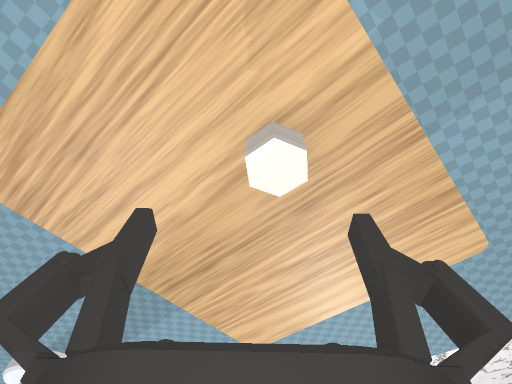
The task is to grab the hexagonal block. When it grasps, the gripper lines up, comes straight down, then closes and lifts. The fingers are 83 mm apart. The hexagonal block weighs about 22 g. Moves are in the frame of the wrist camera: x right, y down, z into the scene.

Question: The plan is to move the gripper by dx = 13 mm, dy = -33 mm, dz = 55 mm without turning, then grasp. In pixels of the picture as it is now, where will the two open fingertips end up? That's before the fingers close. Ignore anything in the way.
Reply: [206, 157] and [342, 160]

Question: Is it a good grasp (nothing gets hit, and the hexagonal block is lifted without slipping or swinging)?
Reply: Yes
